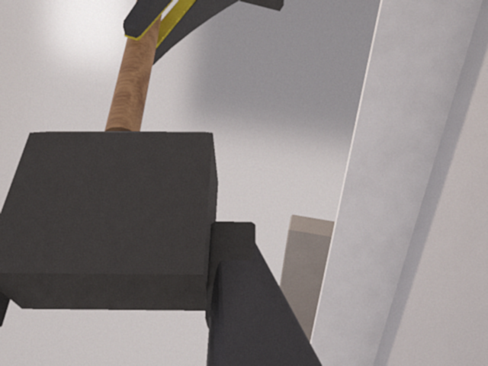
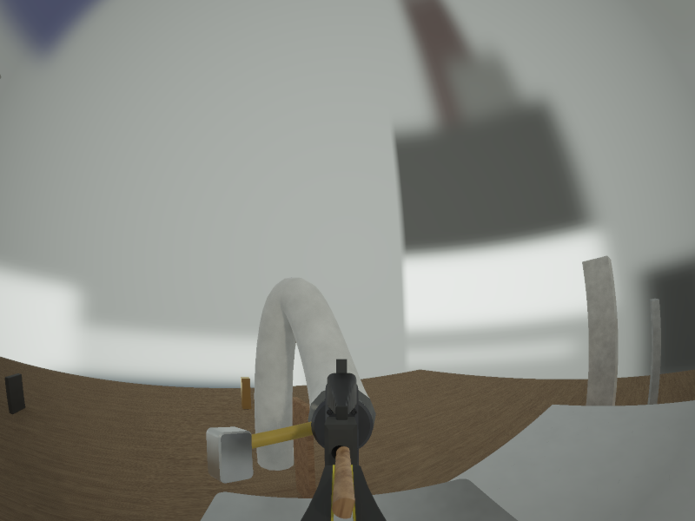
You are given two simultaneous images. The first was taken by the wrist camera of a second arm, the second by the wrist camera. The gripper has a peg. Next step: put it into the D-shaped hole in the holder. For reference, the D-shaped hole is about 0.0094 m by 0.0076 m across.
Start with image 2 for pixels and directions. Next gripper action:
Roll the peg 11° anticlockwise, as seen from its tail end. Shift the peg 2 mm to the left and 1 mm away from the viewer. Then guide it straight in.
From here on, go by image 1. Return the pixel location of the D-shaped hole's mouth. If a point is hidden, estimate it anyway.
[120, 148]
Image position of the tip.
[121, 138]
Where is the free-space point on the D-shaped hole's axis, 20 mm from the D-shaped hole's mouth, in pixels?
[133, 86]
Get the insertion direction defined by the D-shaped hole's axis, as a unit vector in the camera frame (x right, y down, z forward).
[-0.02, 0.82, -0.57]
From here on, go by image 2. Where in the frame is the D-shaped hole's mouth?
[339, 453]
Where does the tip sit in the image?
[343, 453]
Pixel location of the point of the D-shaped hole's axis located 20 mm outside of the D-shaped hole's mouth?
[339, 463]
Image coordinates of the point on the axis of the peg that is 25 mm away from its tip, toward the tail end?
[344, 467]
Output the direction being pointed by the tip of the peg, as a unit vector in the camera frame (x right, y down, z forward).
[-0.02, 0.40, 0.92]
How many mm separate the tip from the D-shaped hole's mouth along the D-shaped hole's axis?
5 mm
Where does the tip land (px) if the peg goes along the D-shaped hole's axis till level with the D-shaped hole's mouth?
[343, 451]
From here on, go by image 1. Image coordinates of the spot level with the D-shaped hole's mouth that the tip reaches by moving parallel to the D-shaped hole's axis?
[117, 154]
